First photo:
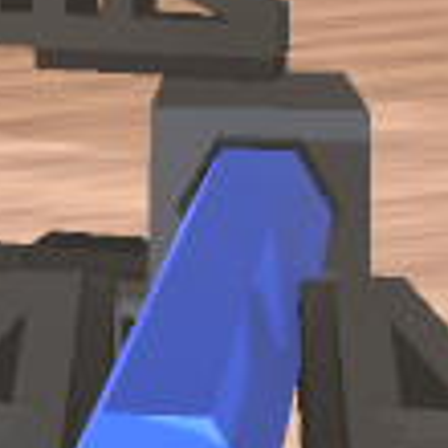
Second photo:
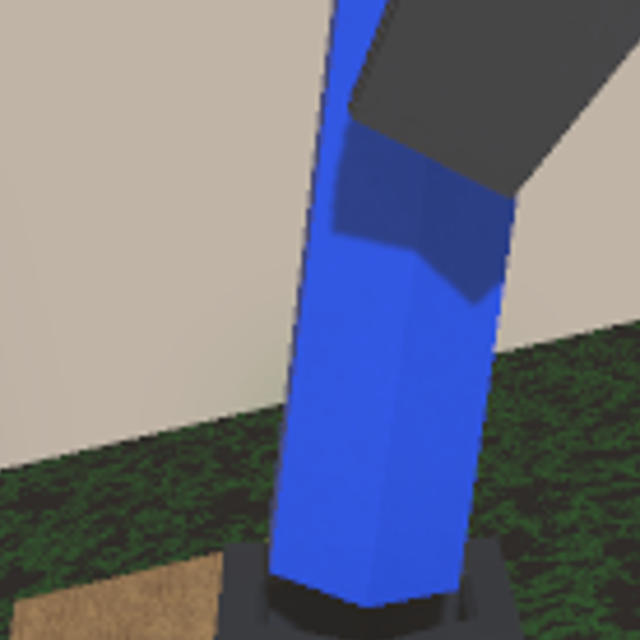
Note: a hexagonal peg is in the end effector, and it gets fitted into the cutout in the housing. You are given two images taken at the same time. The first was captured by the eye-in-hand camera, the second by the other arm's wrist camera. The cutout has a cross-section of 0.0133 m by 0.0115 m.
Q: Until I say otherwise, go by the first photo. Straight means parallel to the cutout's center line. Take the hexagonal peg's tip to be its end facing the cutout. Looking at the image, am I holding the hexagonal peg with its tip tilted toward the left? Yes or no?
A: No
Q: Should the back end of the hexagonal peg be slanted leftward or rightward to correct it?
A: It should be slanted rightward.
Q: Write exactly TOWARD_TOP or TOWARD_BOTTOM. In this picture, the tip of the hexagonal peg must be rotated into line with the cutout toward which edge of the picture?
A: TOWARD_BOTTOM
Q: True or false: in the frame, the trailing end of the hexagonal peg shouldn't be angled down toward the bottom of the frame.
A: True
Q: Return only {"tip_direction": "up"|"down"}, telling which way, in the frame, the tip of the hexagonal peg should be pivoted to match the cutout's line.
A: {"tip_direction": "down"}
